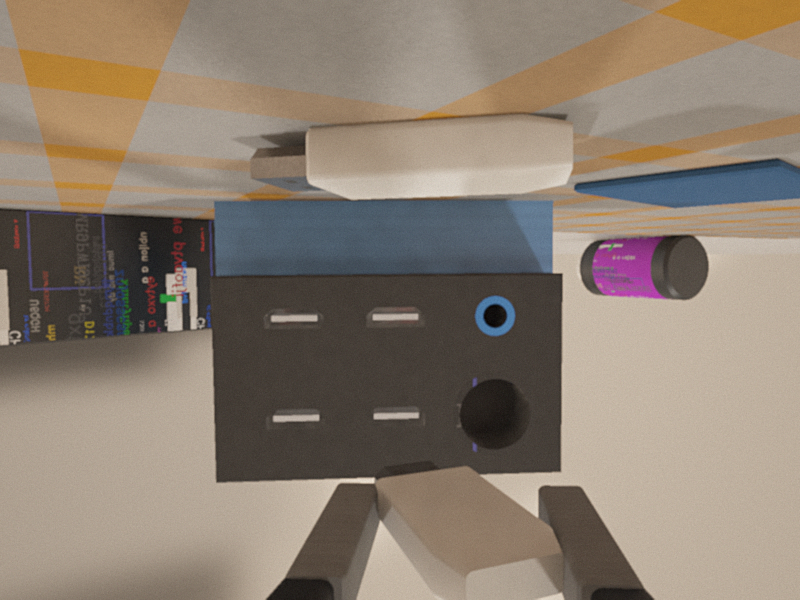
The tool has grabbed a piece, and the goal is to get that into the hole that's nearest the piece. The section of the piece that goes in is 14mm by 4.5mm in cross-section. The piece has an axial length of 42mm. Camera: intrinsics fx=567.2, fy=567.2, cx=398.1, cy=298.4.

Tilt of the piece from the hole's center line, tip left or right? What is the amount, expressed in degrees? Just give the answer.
15.2° left
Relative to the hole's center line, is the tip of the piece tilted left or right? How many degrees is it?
15.2° left
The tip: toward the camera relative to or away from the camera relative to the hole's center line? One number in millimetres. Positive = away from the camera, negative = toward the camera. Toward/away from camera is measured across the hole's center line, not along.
3.8
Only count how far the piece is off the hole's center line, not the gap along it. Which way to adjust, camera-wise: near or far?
Near.
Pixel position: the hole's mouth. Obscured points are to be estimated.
(396,416)
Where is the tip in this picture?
(407,474)
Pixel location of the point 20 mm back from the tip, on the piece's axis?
(448,514)
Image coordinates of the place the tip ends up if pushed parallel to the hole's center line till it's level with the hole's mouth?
(398,431)
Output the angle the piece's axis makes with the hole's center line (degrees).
15.4
